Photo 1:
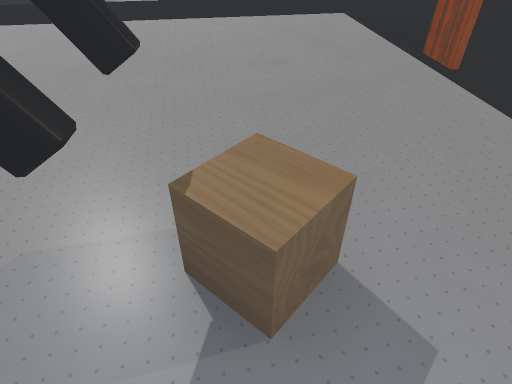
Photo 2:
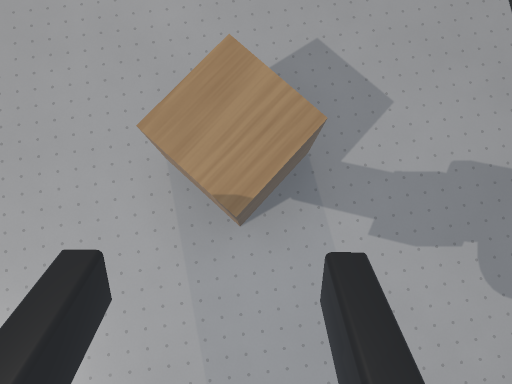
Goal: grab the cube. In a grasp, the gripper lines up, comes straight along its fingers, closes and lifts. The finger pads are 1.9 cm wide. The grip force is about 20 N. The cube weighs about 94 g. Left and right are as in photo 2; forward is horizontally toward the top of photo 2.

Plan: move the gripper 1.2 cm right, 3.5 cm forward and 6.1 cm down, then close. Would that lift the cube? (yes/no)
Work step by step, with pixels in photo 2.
Open fingertips: (190, 189) and (322, 190)
Their height above the table: 2.8 cm
Way in: a finger hits the cube at (187, 174).
Answer: no
